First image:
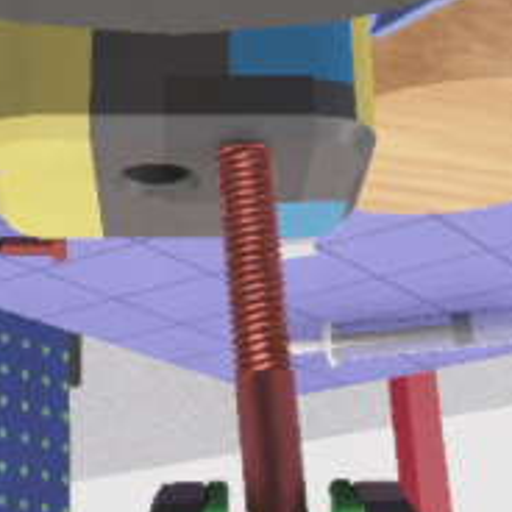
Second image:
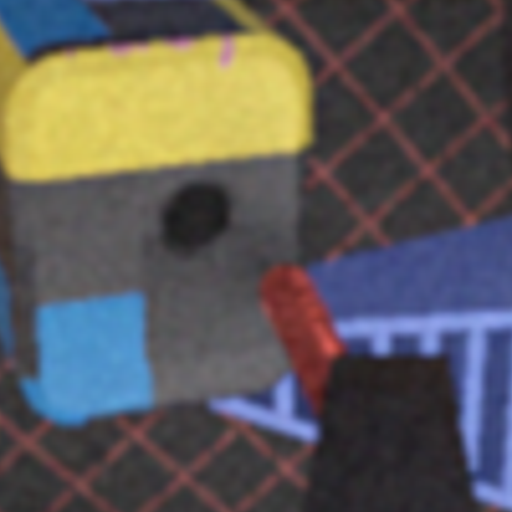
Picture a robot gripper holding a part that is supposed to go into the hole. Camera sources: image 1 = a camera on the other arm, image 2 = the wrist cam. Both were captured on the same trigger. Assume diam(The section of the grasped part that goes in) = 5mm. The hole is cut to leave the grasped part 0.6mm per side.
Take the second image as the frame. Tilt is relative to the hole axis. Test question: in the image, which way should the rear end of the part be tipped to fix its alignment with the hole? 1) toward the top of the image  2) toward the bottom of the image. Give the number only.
1
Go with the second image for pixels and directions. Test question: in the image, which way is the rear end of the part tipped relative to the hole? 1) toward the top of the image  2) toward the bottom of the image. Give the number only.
2
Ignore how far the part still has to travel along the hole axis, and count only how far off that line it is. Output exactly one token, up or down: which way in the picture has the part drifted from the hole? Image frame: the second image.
down
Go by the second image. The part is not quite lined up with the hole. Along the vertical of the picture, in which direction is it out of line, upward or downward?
Downward
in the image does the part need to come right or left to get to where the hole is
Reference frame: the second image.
left
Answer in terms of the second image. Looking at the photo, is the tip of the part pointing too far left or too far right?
It's pointing too far right.
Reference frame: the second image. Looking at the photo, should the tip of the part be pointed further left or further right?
It should be pointed further left.
